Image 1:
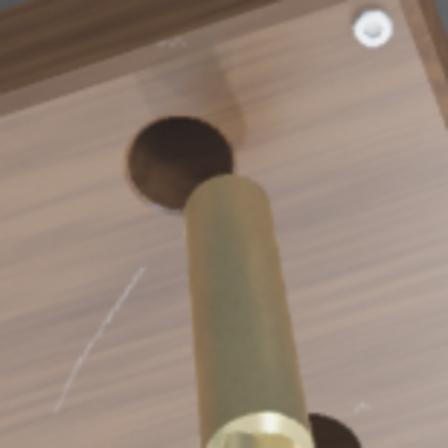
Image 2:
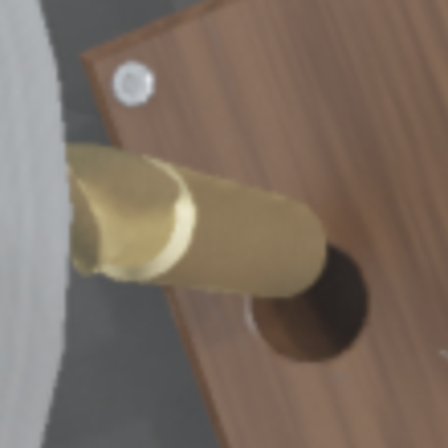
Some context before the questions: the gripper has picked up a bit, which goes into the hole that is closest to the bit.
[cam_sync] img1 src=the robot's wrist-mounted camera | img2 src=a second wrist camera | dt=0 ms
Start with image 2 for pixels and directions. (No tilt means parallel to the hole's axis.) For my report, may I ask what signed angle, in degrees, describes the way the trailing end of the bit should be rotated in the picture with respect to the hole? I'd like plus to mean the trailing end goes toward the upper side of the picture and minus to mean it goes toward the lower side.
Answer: -7°

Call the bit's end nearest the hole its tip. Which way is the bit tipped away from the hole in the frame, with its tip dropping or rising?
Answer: dropping

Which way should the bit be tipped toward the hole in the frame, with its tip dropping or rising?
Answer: rising

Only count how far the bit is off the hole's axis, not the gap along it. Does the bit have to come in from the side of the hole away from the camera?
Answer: No

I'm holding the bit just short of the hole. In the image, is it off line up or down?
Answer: up

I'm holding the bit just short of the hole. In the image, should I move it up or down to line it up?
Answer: down

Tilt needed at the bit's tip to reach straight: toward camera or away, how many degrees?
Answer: Toward, 3°

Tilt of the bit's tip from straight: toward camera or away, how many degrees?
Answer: Away, 3°
